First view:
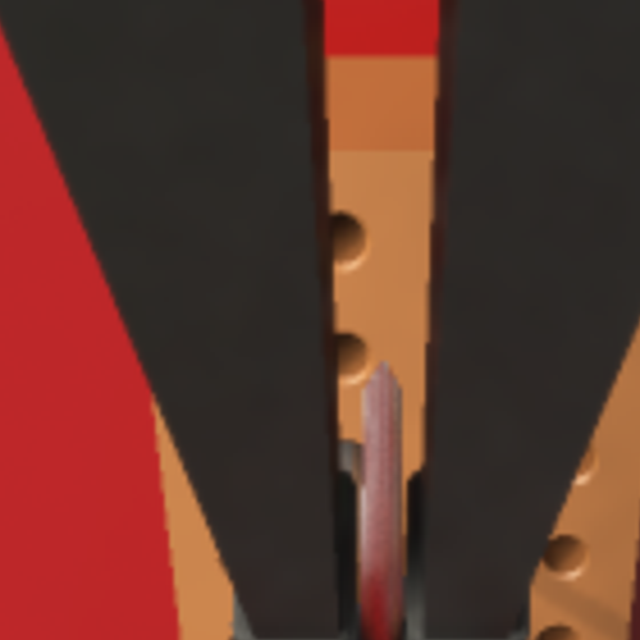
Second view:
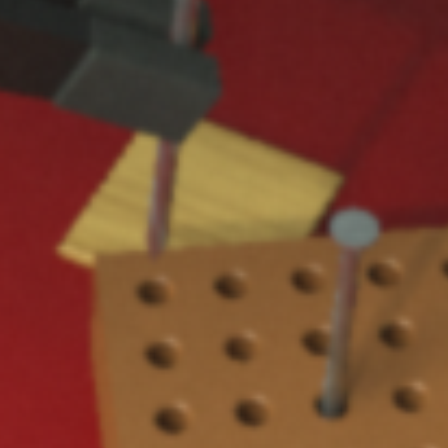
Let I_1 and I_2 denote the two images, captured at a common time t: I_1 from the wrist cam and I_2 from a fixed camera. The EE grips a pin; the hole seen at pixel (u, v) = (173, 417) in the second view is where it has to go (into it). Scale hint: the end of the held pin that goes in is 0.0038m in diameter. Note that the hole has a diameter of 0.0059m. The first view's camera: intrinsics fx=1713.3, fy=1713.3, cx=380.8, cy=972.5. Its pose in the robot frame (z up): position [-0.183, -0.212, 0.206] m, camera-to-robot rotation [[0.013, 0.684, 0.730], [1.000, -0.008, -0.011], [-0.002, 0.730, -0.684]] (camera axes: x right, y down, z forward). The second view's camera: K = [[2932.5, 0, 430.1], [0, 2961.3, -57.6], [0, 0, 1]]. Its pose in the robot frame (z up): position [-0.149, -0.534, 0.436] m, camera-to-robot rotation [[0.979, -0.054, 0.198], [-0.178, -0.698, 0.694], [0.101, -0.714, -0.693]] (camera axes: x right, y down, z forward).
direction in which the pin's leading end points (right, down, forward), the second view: [-0.15, 0.71, 0.68]
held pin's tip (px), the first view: (383, 362)
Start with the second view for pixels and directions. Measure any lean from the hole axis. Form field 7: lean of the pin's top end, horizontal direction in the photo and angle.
Right, 3°
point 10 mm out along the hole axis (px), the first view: (339, 280)
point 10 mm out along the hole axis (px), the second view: (175, 383)
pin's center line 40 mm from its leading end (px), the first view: (381, 610)
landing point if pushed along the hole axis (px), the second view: (146, 397)
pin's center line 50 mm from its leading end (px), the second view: (179, 61)
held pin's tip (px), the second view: (153, 262)
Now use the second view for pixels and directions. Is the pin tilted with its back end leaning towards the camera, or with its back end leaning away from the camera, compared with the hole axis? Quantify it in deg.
0 degrees
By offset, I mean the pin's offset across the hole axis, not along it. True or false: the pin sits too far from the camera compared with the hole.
True
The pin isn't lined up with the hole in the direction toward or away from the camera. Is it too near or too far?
Too far
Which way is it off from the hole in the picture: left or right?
Left
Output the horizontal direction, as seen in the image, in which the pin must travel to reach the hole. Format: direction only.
right
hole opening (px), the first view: (341, 241)
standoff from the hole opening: 37.9 mm
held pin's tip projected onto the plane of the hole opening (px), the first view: (383, 204)
